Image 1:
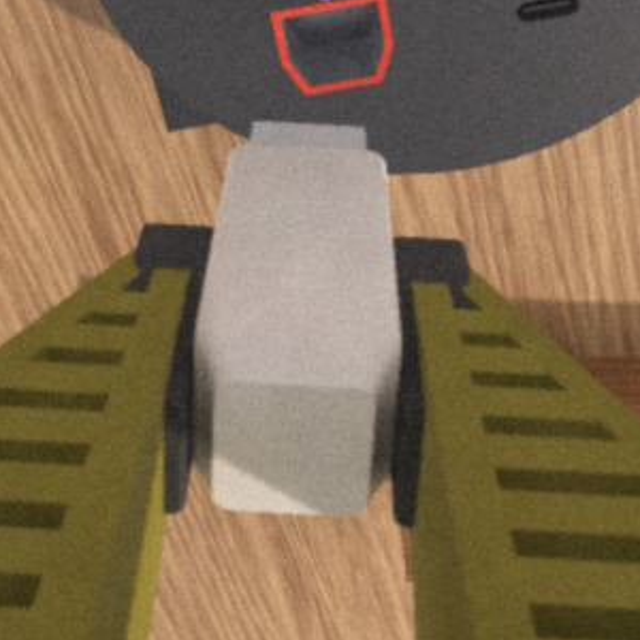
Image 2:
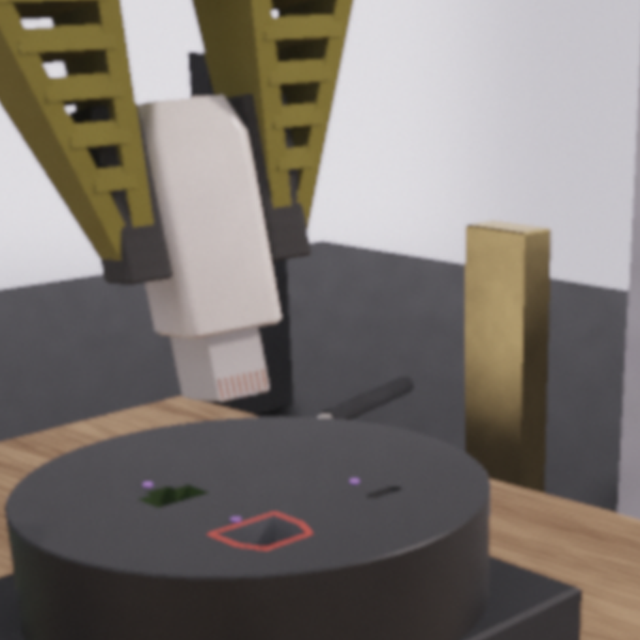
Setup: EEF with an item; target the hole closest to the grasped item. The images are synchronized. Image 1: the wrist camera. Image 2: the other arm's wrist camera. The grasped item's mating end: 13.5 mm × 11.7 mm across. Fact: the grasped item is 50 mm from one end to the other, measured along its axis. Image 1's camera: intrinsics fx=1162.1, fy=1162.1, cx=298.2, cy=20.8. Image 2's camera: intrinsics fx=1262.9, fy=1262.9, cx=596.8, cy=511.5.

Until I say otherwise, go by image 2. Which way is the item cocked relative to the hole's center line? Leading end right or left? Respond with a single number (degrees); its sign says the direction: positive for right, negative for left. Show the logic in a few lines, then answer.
Leading end at (231, 392)
50 mm back along its center line: (174, 103)
If it were straight, that would be at (212, 102)
The difference has a component of 38.2 px left
At about 6.25 px/mm, that's 38.2 / 6.25 = 6.1 mm
Its tail end leans asin(6.1 / 50) = 7° that way, so its leading end points right
So: 7
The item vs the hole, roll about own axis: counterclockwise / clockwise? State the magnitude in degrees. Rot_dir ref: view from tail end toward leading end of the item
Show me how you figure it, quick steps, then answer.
Across its leading end, its midline runs from (195, 401) to (265, 385)
Matched to the hole, that would run from (199, 401) to (261, 384)
So it's rolled about 13° clockwise
So: Clockwise, 13°
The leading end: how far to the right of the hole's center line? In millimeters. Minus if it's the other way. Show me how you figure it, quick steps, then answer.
Leading end at (231, 392), hole at (265, 532)
Gap along the axis ≈ 28.6 mm
Pushed straight in, it lands at (241, 539)
Its miss has a component of 24.9 px left
Scale that way ≈ 5.45 px/mm
Offset = 24.9 / 5.45 = 4.6 mm
So: -4.6
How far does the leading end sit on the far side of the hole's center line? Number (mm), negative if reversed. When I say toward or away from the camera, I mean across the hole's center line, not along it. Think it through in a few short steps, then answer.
Image 2: leading end at (231, 392), hole at (265, 532)
Image 1: leading end at (306, 166), hole at (335, 46)
Let g be the gap along the axis, d the offset away from image 2's camera, and s the offset to the right in image 2
s ≈ -4.6 mm
In image 2 it looks 25.5 mm out along the axis: 0.93 g + 0.37 d = 25.5
In image 1 it looks 14.2 mm out along the axis: 0.5 g - 0.72 d + 0.48 s = 14.2
Solving: g = 28.6 mm, d = -2.9 mm
So: -2.9
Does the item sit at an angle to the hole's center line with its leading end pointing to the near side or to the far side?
Near side
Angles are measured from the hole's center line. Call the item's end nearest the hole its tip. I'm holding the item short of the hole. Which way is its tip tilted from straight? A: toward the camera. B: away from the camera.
A
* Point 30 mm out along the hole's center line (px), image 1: (351, 168)
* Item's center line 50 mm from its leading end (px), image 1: (292, 447)
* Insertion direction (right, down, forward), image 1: [-0.04, -0.48, 0.88]
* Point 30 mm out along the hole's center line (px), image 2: (256, 380)
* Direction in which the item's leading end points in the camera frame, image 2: [0.10, 0.95, 0.30]
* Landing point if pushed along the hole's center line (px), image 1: (298, 50)
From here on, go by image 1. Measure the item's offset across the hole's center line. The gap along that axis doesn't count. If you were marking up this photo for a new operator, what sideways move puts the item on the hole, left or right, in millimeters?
Right, 5.4 mm
